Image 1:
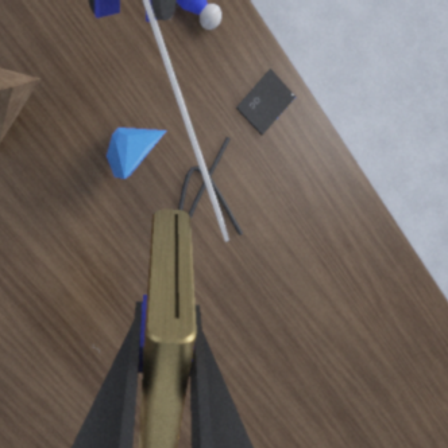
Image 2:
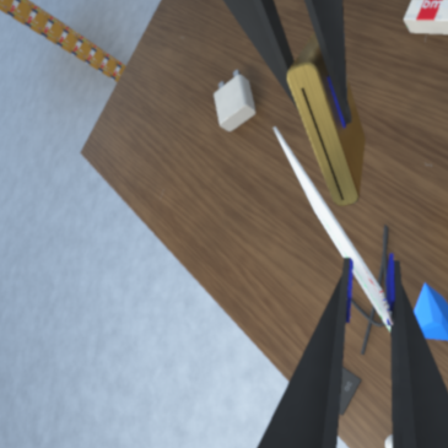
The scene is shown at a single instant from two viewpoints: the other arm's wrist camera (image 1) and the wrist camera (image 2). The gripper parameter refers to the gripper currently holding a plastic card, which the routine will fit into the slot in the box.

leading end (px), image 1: (222, 223)
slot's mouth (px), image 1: (176, 259)
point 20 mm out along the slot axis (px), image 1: (182, 200)
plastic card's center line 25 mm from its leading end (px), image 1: (193, 139)
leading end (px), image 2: (297, 173)
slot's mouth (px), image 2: (324, 148)
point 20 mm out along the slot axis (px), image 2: (318, 168)
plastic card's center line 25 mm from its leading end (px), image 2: (320, 210)
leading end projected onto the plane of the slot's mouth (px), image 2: (301, 162)
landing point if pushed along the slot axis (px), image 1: (216, 255)
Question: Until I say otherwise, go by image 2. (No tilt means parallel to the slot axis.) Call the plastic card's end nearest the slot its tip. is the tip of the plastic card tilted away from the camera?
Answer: no
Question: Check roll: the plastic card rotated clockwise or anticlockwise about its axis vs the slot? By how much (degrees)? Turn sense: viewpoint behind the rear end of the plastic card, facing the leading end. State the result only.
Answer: 0°
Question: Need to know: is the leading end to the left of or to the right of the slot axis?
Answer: left
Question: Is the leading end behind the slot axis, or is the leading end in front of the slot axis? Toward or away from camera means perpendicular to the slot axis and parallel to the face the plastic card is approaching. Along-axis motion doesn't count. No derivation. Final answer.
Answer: behind
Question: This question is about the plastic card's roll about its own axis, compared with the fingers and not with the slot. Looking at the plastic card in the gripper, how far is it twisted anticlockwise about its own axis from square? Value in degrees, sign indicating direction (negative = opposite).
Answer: 17
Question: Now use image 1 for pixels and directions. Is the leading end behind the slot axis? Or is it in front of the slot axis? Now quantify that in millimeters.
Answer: 4.4 mm behind
